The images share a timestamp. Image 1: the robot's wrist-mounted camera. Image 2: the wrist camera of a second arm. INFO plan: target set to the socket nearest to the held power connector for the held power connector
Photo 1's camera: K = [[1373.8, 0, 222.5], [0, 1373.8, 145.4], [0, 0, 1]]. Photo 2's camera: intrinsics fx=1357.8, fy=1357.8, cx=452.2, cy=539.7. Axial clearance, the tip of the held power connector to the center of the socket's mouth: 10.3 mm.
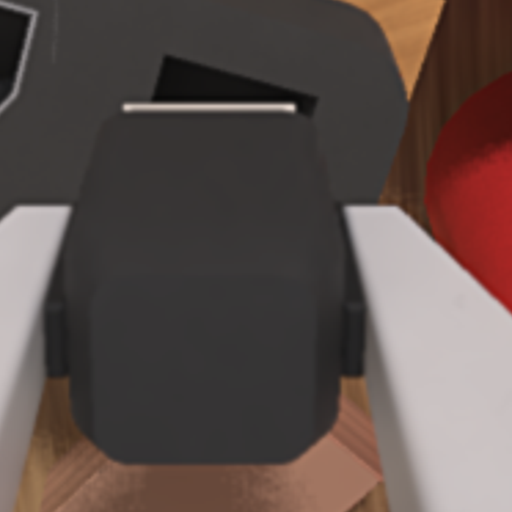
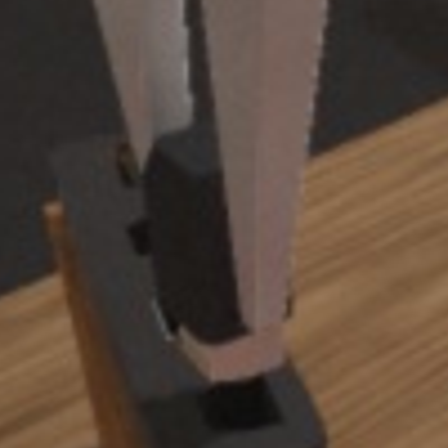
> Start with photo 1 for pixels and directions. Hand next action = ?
Tilt the held power connector's tail end 2° to the far side, pivoting on its tip. Twist it 16° clockwise, as seen from its tail end. Shift the held power connector 1.2 mm right. Then guide it straight in.
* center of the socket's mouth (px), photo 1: (223, 136)
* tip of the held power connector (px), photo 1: (209, 170)
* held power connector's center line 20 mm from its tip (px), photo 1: (206, 254)
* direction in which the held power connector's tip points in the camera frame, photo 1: [0.00, -0.31, 0.95]
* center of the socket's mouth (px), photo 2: (238, 404)
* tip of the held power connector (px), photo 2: (229, 355)
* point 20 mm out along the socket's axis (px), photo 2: (225, 313)
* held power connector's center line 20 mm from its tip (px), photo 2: (220, 256)
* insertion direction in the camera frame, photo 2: [0.00, 0.71, 0.70]
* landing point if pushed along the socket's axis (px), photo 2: (236, 400)
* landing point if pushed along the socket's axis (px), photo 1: (211, 133)
